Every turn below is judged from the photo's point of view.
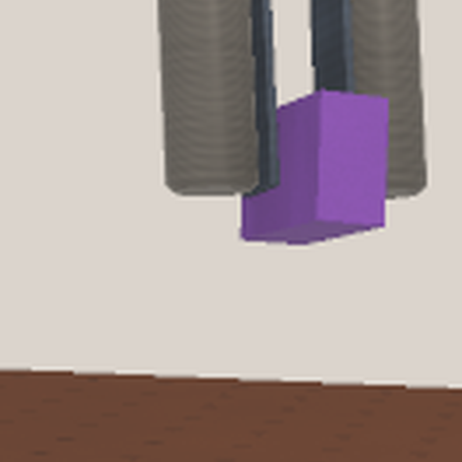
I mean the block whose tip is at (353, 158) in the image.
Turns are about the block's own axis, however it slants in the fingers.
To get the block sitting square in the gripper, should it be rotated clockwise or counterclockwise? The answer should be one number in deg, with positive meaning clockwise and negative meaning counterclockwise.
-4.3
